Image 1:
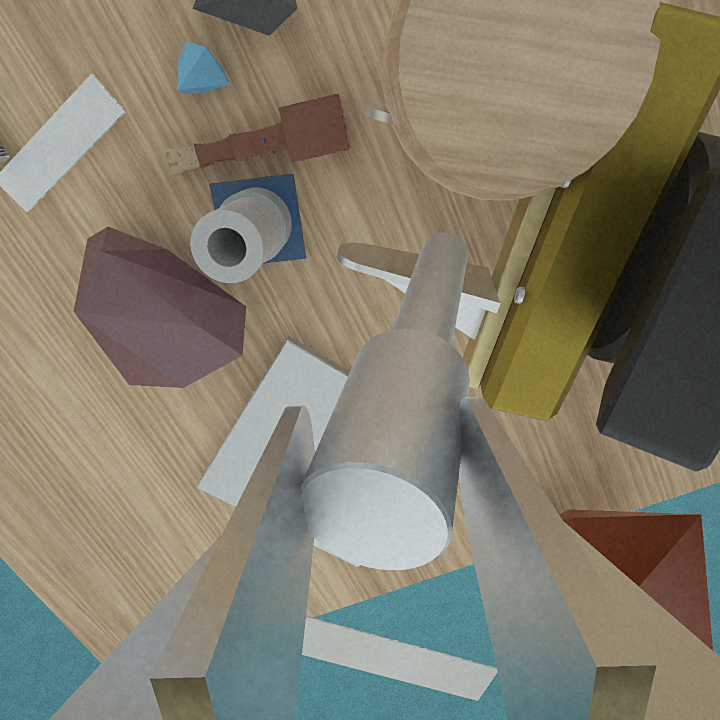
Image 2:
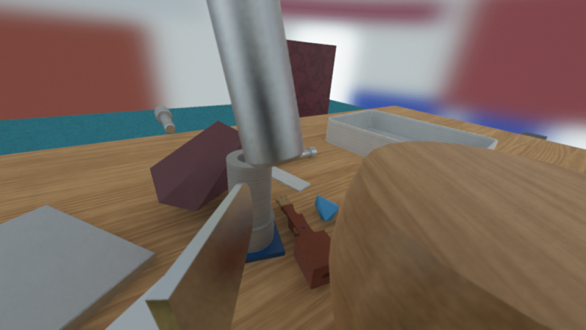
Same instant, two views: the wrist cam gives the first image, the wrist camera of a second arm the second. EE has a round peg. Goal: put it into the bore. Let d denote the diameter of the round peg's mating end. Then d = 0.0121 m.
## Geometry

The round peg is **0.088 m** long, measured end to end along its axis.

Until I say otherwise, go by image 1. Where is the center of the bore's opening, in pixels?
(226, 247)

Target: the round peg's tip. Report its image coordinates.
(444, 253)

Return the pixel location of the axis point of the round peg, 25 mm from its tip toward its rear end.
(432, 297)

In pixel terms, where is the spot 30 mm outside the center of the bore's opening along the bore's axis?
(198, 270)

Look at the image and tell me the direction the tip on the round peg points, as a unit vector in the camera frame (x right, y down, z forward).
[0.24, -0.57, 0.79]

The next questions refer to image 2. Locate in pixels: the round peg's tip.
(276, 159)

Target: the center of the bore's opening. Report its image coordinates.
(249, 157)

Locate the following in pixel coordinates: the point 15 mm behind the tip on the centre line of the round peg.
(260, 82)

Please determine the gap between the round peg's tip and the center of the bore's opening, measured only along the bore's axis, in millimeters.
29.0

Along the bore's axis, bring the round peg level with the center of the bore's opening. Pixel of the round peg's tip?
(272, 260)

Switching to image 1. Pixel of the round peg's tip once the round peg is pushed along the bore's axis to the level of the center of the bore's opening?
(432, 233)

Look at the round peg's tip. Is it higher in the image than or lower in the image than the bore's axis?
higher

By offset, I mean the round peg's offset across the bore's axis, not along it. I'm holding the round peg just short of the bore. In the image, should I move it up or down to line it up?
down

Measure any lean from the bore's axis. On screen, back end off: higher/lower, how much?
Lower, 12°

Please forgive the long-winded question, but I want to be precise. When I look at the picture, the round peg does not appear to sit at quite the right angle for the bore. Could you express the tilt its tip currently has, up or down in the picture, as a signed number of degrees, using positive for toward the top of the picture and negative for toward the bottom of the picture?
+12°

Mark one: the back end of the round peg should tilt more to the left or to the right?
right

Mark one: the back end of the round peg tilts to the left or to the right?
left

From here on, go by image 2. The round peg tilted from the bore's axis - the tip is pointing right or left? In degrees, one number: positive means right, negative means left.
12

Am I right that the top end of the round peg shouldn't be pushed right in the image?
No
